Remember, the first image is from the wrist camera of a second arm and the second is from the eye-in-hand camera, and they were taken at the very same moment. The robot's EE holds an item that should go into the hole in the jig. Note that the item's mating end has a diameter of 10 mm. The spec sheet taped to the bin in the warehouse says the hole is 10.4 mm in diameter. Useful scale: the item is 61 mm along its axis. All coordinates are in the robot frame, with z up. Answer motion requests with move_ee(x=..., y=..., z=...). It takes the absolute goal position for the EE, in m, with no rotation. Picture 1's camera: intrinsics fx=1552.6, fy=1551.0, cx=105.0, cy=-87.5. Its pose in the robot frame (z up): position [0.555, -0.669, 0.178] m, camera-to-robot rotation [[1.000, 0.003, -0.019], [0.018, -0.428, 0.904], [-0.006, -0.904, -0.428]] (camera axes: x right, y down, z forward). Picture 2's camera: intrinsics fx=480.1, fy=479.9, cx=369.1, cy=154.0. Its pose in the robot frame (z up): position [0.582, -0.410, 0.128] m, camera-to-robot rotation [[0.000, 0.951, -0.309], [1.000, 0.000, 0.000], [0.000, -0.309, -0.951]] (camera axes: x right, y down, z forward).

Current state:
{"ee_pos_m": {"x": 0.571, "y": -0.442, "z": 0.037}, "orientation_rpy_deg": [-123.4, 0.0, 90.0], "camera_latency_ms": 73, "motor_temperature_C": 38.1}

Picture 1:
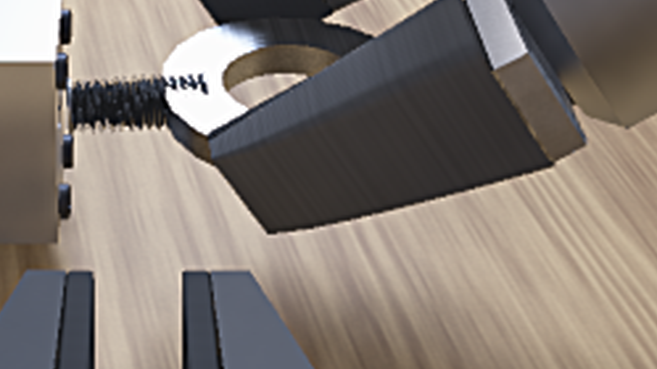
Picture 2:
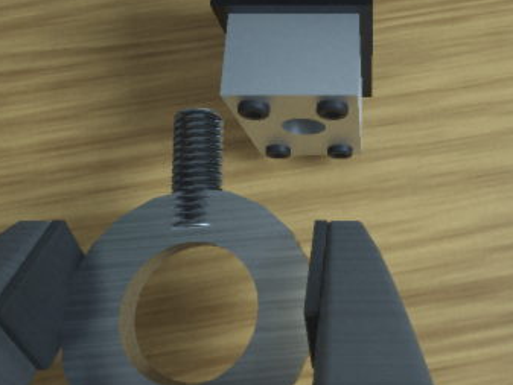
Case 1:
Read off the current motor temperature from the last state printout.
38.1 C

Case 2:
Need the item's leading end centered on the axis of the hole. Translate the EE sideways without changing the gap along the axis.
move_ee(x=0.571, y=-0.422, z=0.025)
